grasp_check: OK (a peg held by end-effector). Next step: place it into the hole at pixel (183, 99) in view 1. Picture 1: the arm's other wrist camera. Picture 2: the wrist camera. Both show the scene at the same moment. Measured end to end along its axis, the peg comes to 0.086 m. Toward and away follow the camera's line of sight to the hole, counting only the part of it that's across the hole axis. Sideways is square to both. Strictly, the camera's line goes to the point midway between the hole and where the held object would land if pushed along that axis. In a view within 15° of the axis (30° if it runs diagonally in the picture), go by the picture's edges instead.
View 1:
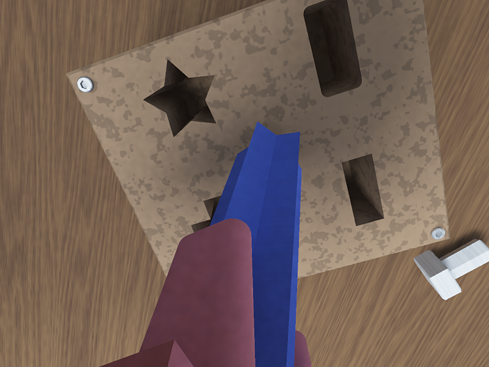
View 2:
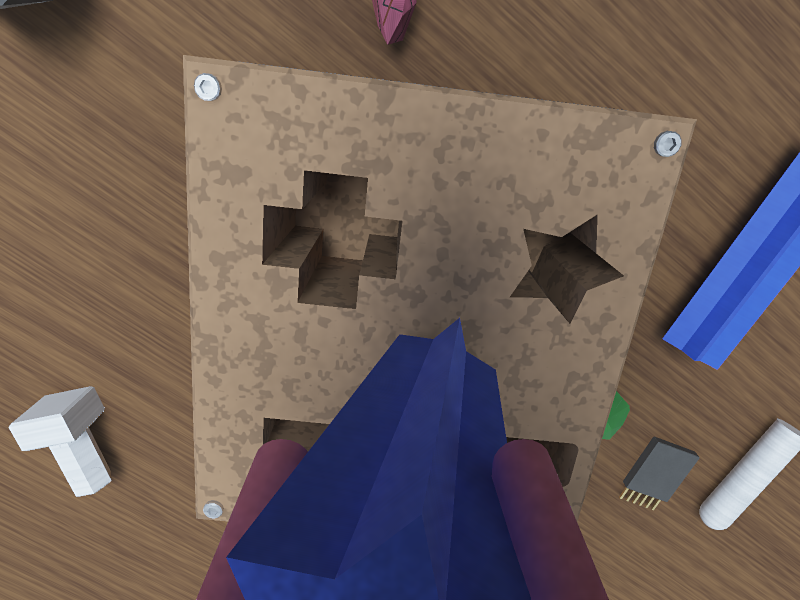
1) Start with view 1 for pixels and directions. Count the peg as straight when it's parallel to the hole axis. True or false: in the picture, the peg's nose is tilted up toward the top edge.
True

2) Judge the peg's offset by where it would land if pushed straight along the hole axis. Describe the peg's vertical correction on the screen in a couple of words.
Move it up

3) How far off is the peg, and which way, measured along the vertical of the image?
16.9 mm toward the bottom

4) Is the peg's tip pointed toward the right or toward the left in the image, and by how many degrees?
Toward the right, 9°

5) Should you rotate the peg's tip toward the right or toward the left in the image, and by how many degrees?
Toward the left, 9°

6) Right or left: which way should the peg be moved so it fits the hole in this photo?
left

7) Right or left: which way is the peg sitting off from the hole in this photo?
right

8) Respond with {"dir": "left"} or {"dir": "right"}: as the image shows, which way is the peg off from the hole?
{"dir": "right"}

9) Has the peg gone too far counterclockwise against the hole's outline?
Yes

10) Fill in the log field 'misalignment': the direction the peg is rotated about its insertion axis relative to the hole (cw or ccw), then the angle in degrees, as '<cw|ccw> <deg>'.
ccw 7
